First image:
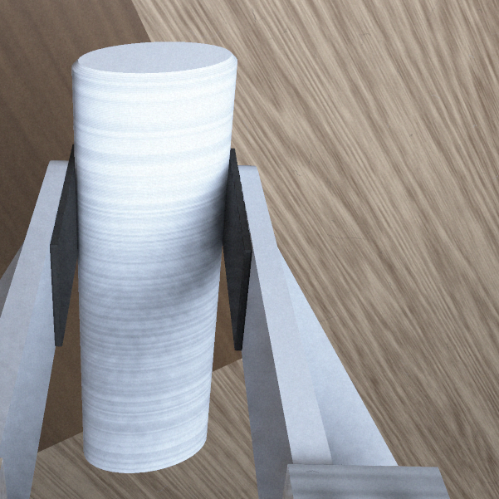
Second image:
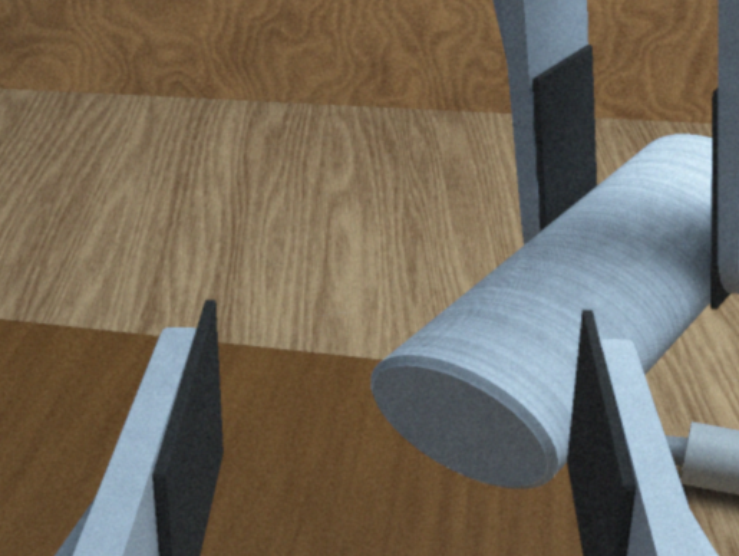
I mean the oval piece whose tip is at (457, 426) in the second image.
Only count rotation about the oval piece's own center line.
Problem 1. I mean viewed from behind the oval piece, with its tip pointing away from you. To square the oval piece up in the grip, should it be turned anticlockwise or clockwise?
clockwise
